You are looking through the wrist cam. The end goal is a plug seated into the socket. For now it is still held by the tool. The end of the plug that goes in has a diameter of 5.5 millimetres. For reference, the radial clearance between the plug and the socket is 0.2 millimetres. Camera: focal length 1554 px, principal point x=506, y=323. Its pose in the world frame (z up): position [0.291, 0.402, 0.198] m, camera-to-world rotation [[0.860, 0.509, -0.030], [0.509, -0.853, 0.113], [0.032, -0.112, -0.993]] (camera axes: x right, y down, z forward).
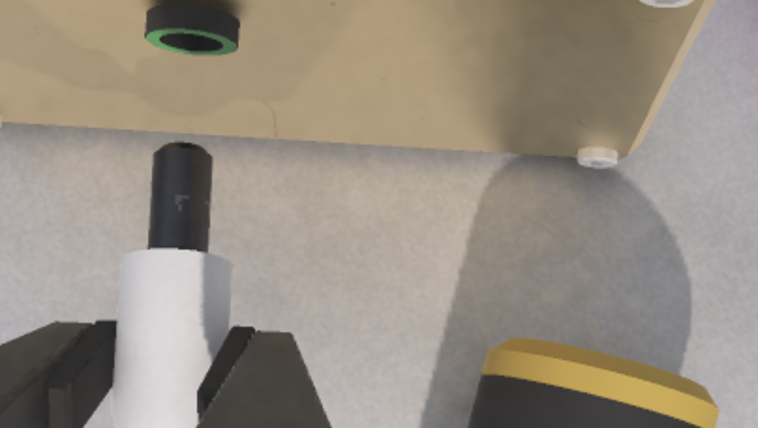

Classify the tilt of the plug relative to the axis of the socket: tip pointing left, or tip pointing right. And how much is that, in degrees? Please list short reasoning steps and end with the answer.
Tip at x=183, y=148
20 mm back along its center line: x=172, y=359
If it were straight, that would be at x=166, y=361
The difference has a component of 5.3 px right
At about 11.19 px/mm, that's 5.3 / 11.19 = 0.5 mm
Its tail end leans asin(0.5 / 20) = 1° that way, so its tip points left
Answer: Left, 1°
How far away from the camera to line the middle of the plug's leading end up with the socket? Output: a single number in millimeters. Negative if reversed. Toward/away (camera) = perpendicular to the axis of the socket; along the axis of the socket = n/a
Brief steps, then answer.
Tip at x=183, y=148, socket at x=191, y=42
Gap along the axis ≈ 10.4 mm
Pushed straight in, it lands at x=192, y=40
Its miss has a component of 2.1 px closer to the camera
Scale that way ≈ 2.92 px/mm
Offset = 2.1 / 2.92 = 0.7 mm
Answer: 0.7
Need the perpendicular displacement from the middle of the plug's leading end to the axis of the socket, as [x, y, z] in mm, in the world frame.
[-0.2, -0.1, -0.7]
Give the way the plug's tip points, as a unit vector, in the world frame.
[-0.50, 0.86, -0.10]
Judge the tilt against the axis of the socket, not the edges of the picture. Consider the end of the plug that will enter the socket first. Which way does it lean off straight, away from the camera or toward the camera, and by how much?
Away from the camera, 6°
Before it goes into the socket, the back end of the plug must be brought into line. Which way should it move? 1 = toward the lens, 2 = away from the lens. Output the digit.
2
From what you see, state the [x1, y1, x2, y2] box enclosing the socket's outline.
[159, 32, 223, 51]
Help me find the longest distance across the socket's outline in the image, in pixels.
64 px
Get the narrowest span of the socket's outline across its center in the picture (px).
17 px
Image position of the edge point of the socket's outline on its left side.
x=159, y=38
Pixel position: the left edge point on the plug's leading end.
x=162, y=147
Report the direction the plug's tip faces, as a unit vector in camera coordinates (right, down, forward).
[0.01, -0.98, 0.21]
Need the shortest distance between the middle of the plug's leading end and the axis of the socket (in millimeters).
0.7 mm
